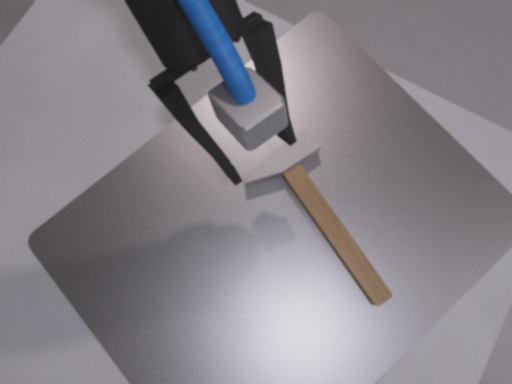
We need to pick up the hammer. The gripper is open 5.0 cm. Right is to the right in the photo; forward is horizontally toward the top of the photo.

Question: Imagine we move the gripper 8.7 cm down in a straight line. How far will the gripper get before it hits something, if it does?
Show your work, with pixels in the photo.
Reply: Path of the gripper's tip: (260, 157) to (259, 182)
Height above the table: 10.0 cm to 1.3 cm
After 7.1 cm, a finger hits the hammer at (274, 159).
Answer: About 7.1 cm
